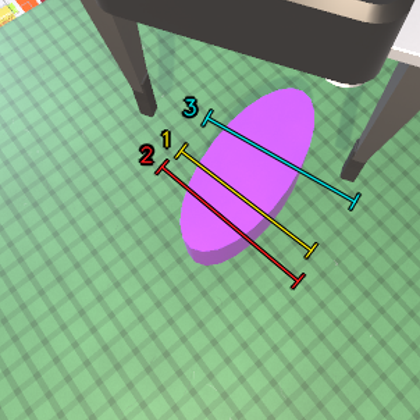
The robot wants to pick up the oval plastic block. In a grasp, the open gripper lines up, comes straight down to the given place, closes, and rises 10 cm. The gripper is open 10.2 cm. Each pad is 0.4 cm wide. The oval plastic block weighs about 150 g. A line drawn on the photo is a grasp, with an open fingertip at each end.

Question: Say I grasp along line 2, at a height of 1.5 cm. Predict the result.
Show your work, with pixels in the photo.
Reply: Open fingertips: [161, 166] and [298, 281]
Way in: clear.
The fingers overlap it by 2.4 cm from their tips.
Width at the pads: 4.2 cm
Once gripped, the pads press on it about 15° from head-on.
Weight: about 150 g
Center of mass: [249, 175], 2.8 cm horizontally from the middle of where it's gripped
The pads can hold that.
Answer: It's held firmly, and lifts cleanly.
